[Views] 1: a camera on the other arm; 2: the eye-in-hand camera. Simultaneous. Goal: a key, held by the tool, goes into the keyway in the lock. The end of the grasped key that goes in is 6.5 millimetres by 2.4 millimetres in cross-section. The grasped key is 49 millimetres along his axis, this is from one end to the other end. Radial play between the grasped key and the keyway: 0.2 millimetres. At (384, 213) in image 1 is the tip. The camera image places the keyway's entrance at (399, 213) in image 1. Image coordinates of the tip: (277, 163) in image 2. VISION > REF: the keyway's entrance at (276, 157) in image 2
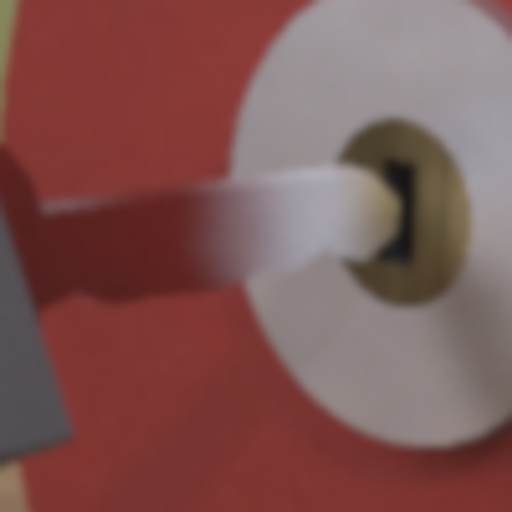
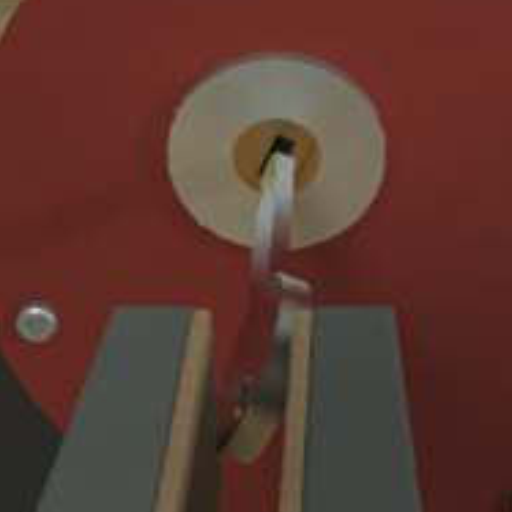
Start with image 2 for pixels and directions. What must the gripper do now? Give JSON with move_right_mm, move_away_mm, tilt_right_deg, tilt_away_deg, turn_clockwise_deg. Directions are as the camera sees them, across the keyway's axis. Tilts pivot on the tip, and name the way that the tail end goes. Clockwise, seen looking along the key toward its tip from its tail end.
{"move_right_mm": -0.2, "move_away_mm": 0.1, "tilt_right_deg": 0, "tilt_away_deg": 0, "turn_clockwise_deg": 0}

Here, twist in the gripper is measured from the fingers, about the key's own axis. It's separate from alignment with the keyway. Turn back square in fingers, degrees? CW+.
-26°
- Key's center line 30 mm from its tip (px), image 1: (42, 260)
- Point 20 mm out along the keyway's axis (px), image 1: (180, 246)
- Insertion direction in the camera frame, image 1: [0.79, -0.08, 0.61]
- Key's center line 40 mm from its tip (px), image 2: (261, 363)
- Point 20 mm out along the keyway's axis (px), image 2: (270, 244)
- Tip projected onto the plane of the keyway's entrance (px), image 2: (277, 157)
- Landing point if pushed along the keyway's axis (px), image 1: (400, 210)
